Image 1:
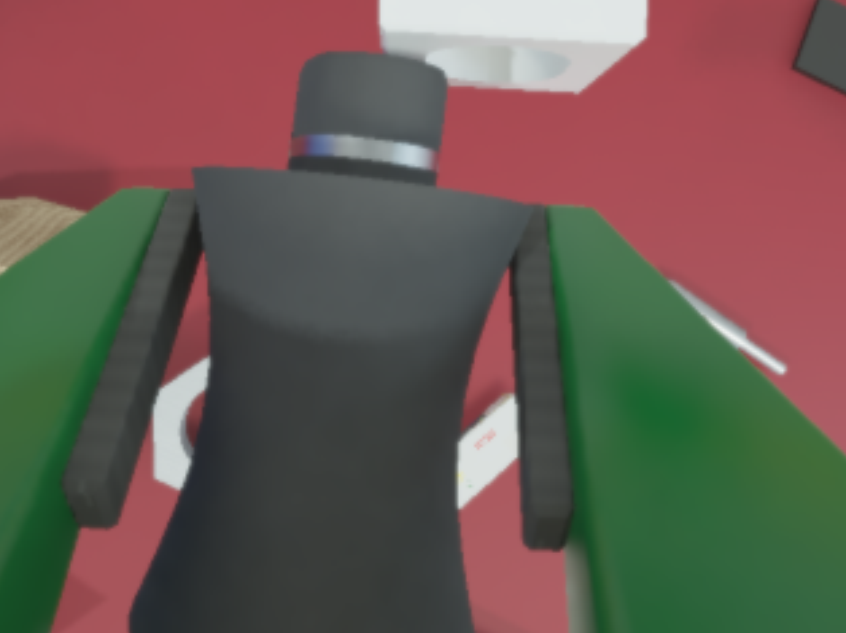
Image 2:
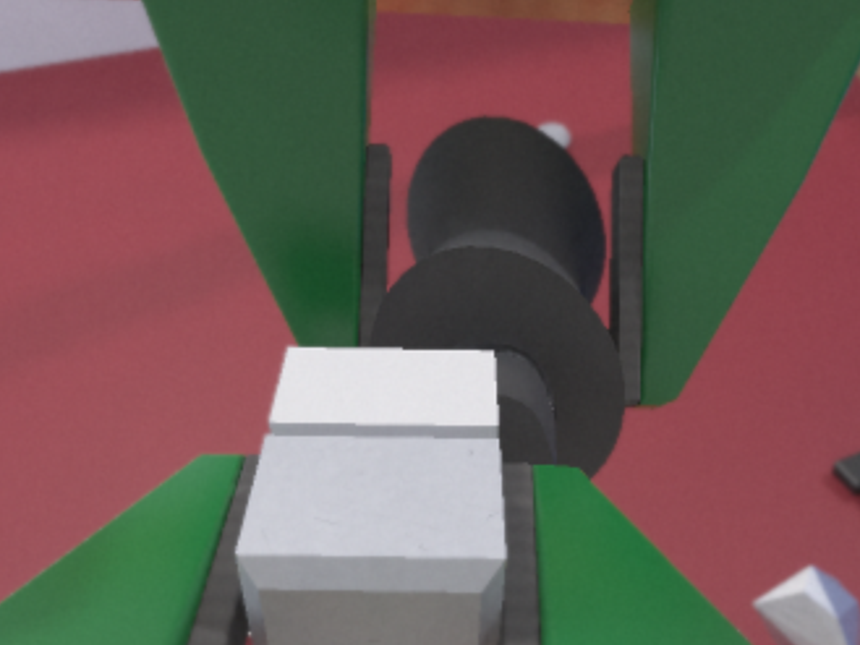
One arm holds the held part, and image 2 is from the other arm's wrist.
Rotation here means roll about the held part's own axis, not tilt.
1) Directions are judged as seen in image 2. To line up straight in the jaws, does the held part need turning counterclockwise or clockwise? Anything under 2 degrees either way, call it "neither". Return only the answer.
clockwise
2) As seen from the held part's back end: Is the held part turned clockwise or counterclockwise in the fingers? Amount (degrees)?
clockwise, 22 degrees
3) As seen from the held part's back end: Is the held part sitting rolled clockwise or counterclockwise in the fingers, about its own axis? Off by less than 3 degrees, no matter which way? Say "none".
clockwise
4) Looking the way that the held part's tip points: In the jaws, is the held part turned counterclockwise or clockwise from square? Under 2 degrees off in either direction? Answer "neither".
clockwise
